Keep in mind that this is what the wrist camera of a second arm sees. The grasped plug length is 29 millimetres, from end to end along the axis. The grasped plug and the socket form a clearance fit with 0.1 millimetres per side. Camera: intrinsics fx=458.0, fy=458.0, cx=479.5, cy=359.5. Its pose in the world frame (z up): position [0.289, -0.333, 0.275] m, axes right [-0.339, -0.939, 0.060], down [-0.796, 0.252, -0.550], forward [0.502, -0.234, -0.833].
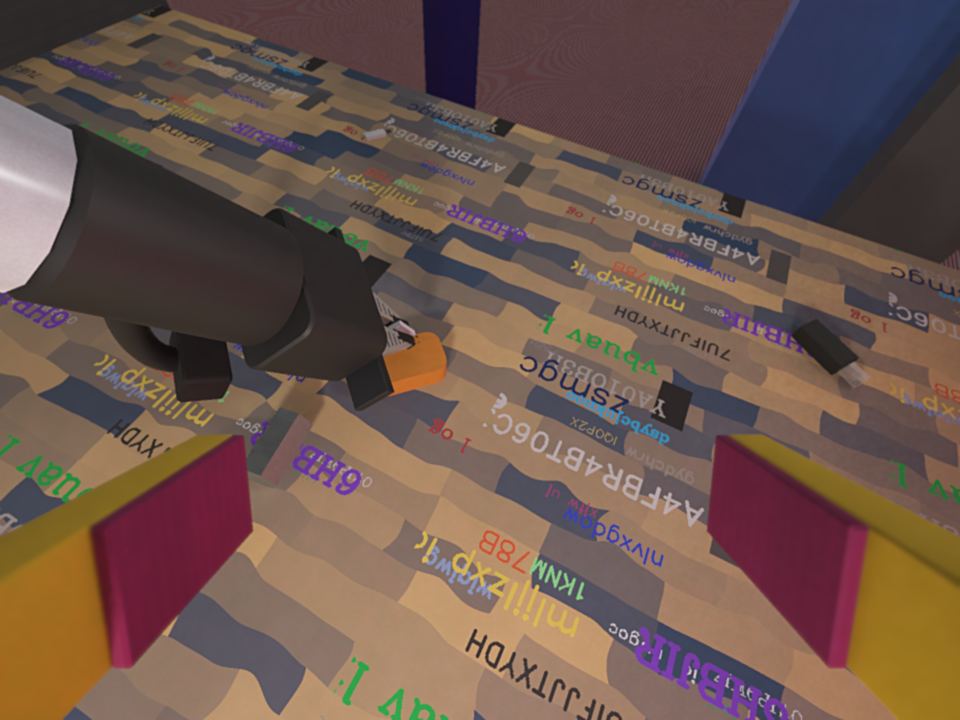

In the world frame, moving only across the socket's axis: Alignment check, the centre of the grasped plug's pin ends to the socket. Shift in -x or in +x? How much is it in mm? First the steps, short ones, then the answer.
Move right ≈ 0.4 mm, along [-0.19, -0.98, 0.00]
Move away from the camera ≈ 1.8 mm, along [0.98, -0.19, 0.00]
x: 0.4 × -0.19 + 1.8 × 0.98 = 1.7 mm
Answer: 1.7 mm +x
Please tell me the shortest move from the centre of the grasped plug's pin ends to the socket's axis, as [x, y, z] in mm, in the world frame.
[1.7, -0.7, 0.0]
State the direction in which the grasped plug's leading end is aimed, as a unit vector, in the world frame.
[0.19, -0.43, -0.89]
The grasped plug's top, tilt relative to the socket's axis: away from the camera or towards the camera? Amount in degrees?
17° towards
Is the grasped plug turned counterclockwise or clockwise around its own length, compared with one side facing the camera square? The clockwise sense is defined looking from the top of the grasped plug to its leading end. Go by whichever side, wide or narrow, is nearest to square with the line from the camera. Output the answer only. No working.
Clockwise
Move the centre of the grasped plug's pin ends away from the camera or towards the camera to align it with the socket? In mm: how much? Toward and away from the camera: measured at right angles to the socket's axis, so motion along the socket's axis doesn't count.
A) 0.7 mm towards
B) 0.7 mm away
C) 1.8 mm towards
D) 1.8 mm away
D
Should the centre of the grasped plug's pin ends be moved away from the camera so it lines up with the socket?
Yes
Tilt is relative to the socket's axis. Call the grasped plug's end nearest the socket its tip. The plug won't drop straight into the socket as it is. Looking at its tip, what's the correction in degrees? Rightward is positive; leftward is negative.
-23°
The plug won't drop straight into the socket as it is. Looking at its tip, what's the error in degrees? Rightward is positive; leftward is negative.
+23°
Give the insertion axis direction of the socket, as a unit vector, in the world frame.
[0.00, 0.00, -1.00]
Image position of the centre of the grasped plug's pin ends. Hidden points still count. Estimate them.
(414, 338)
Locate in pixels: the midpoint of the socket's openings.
(415, 342)
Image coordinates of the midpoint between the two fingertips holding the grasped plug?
(407, 335)
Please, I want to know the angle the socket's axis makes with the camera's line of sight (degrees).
36
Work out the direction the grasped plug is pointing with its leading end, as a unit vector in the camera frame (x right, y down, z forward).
[0.28, 0.23, 0.93]
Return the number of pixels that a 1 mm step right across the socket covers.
1.5
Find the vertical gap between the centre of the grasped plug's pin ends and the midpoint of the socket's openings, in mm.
7.3
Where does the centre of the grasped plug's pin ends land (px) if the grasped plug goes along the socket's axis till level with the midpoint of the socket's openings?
(414, 344)
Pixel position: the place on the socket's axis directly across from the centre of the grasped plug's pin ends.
(414, 336)
